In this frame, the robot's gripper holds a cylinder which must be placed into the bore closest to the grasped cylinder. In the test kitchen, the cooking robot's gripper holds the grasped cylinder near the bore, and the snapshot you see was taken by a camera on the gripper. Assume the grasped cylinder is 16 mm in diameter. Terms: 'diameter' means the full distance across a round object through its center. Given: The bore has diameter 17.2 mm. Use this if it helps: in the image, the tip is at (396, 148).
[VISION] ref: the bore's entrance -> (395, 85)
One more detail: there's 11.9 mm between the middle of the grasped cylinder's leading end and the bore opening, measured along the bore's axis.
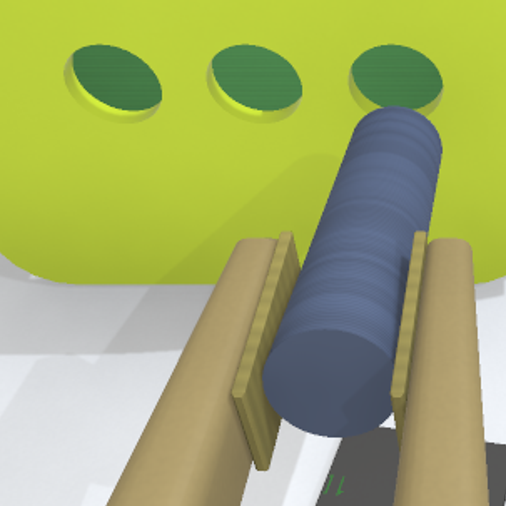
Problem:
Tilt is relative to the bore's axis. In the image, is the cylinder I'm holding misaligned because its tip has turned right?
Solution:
Yes
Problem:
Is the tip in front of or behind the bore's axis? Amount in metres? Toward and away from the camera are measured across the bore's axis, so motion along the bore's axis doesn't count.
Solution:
Behind, 0.005 m
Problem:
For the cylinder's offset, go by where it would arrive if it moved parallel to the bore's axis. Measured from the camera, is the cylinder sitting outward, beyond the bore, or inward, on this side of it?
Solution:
Outward
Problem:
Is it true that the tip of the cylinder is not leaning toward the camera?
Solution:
Yes
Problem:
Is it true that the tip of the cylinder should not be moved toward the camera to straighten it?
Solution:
No
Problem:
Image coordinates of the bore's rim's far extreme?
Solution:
(388, 122)
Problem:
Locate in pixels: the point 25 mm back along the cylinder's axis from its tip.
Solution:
(377, 218)
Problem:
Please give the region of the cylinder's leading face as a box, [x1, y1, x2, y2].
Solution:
[350, 106, 442, 188]
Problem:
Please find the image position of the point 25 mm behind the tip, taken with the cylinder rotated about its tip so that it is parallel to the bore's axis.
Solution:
(377, 245)
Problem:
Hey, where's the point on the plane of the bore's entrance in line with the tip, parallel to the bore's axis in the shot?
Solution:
(404, 109)
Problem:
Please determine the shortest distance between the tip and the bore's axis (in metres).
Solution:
0.005 m
